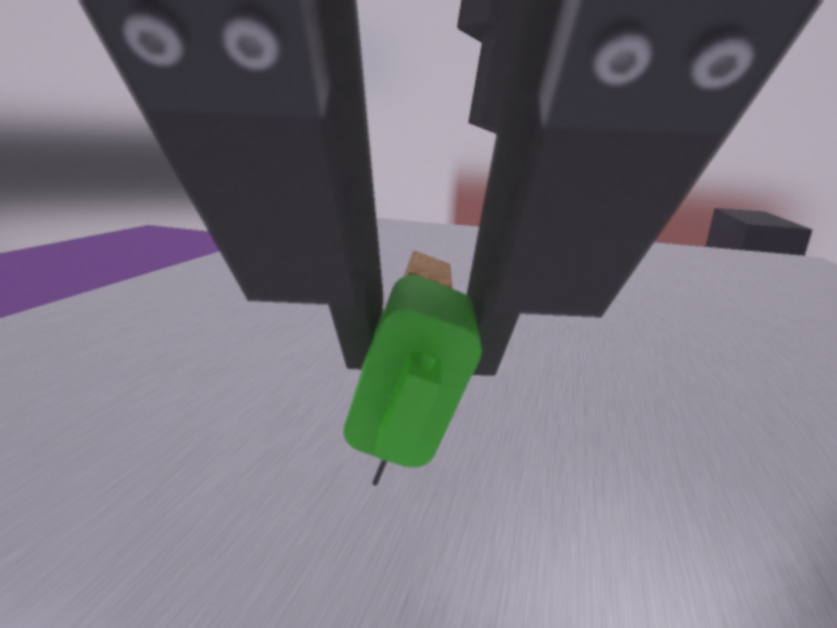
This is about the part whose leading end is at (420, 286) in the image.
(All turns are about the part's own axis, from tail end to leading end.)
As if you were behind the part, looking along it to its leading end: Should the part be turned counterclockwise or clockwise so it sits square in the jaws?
counterclockwise
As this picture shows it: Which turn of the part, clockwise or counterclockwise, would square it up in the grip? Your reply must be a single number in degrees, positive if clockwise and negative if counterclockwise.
-18
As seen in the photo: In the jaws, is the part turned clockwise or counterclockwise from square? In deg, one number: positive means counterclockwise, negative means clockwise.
-18
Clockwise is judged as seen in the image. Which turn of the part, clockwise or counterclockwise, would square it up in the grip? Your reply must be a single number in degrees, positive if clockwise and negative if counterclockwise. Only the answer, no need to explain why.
-18
